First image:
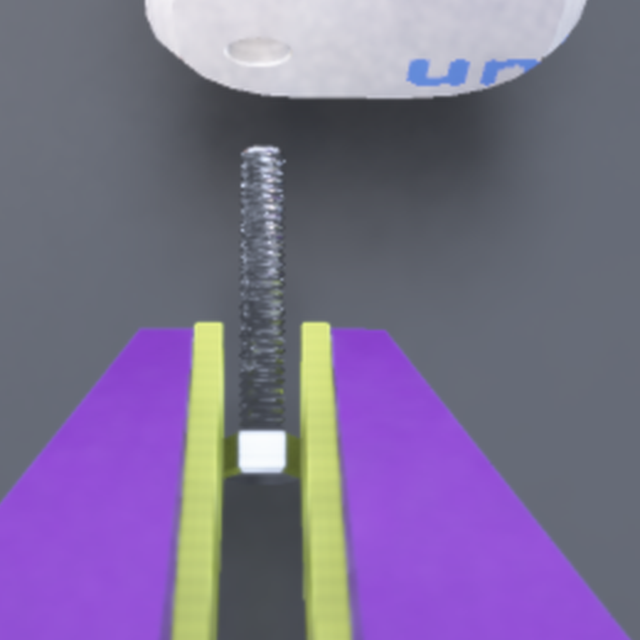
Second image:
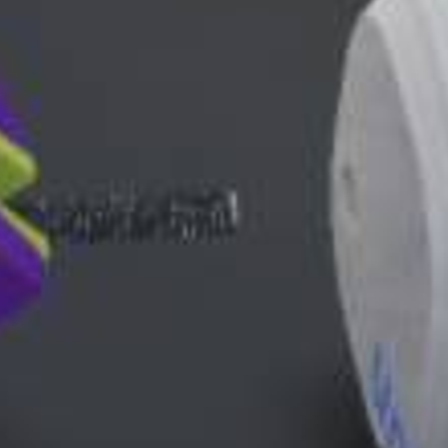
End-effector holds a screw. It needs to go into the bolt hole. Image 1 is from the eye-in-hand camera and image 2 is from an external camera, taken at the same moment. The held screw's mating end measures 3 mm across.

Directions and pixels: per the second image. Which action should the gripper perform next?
It's lined up and straight, so push it straight in.
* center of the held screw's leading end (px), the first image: (262, 153)
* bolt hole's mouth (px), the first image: (258, 52)
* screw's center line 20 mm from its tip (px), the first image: (262, 448)
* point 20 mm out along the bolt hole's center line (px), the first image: (257, 335)
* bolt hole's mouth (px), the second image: (349, 201)
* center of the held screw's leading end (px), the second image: (233, 211)
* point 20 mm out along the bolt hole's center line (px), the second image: (32, 219)
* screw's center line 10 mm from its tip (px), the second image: (74, 221)
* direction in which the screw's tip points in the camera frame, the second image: [1.00, -0.06, 0.06]
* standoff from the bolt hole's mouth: 7.4 mm
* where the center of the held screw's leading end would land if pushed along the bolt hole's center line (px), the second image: (350, 205)
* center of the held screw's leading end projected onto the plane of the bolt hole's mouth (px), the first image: (262, 52)
